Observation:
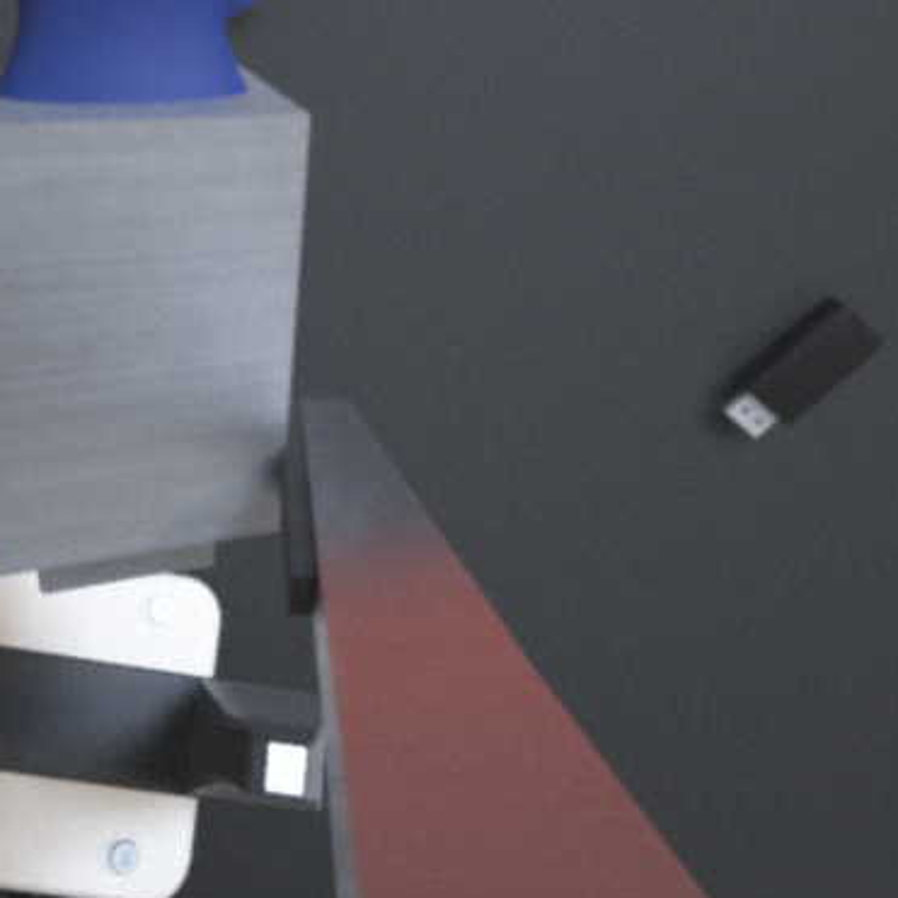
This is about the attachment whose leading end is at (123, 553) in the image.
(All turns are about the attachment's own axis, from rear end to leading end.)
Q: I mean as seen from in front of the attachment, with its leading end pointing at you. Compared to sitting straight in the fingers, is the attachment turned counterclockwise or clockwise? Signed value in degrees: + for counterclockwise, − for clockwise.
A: -16
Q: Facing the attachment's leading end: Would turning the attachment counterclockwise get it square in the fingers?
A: yes
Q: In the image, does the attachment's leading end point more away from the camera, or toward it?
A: away
